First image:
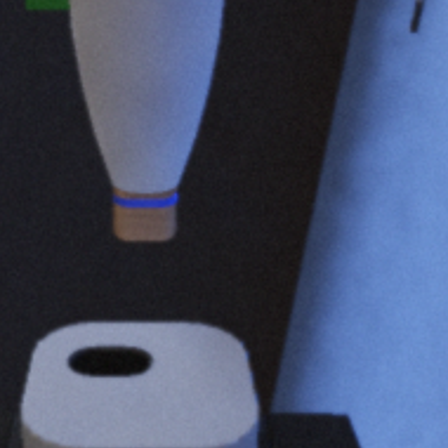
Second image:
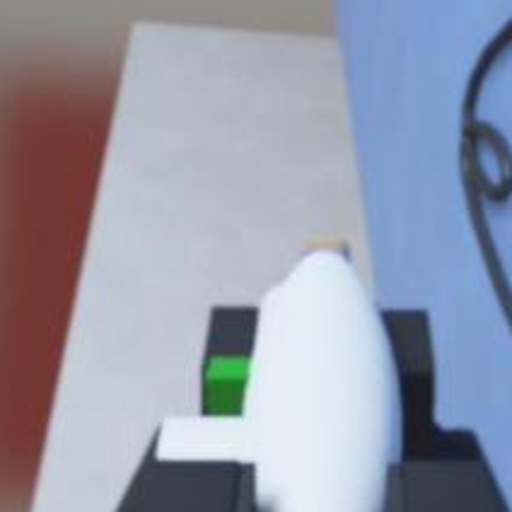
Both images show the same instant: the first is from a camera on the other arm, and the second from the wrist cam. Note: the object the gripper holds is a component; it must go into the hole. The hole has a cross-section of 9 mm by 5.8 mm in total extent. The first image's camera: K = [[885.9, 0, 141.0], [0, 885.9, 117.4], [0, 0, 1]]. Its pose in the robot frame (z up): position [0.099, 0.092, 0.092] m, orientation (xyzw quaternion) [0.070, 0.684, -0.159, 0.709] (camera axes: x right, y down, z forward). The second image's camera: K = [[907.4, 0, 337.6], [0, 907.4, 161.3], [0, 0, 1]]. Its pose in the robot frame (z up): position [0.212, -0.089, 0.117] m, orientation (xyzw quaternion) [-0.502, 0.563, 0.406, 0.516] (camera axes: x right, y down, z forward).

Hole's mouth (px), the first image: (110,361)
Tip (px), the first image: (145,233)
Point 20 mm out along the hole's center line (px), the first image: (109,193)
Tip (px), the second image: (325,249)
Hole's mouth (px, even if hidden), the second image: (301,369)
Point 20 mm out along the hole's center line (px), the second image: (297,441)
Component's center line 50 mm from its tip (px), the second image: (321,458)
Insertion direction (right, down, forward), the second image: [-0.01, -0.41, 0.91]
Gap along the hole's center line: 3.8 mm
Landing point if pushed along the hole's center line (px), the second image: (325,239)
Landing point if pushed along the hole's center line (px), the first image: (144,257)
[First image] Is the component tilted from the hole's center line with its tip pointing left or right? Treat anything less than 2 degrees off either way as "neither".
neither
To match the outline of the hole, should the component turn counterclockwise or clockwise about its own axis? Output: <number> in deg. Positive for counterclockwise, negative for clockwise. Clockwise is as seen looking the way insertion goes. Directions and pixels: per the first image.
-0.5
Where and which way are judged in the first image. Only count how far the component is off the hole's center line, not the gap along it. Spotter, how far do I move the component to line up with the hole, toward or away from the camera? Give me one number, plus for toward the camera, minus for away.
+28.1 mm
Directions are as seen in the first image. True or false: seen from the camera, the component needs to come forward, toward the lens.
True
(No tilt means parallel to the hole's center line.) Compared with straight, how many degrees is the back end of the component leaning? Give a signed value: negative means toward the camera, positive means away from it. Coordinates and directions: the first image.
-1.6°
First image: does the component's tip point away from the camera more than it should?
yes
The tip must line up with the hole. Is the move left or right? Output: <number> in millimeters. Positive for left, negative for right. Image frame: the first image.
4.3
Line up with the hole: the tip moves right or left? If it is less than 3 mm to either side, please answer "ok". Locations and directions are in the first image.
Left
